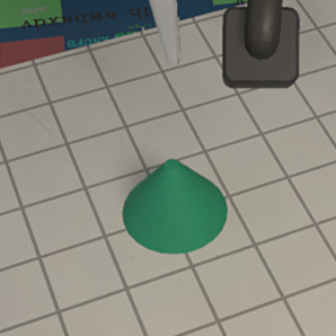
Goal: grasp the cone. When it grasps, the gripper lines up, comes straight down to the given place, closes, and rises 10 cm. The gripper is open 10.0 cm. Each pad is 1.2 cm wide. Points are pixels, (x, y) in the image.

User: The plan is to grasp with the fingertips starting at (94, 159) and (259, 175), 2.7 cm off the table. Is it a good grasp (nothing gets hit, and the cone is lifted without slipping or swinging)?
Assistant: No.
